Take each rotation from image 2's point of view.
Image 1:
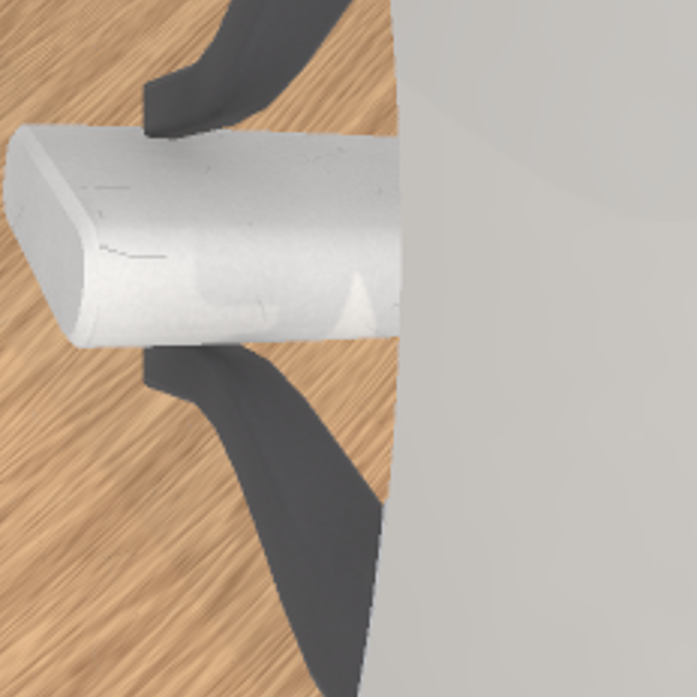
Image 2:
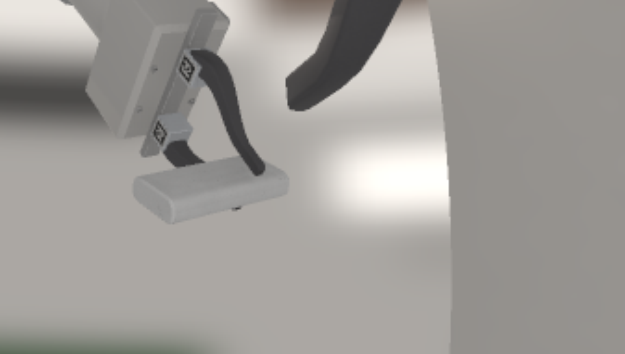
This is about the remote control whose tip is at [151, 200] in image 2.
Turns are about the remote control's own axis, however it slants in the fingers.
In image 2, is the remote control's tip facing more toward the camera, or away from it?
toward
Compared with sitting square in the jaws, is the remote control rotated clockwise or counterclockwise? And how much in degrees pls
counterclockwise, 27°
